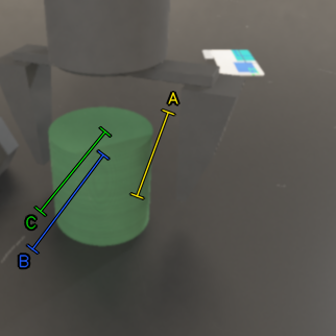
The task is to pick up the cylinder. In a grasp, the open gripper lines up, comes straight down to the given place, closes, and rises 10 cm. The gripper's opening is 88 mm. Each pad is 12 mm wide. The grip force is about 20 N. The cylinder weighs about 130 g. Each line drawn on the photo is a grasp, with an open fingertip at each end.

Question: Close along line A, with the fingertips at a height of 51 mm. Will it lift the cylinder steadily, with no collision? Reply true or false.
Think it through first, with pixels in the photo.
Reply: Open fingertips: (137, 196) and (168, 112)
Way in: clear.
The fingers overlap it by 6 mm from their tips.
They only catch its edge, so the first finger pushes it aside.
Answer: false
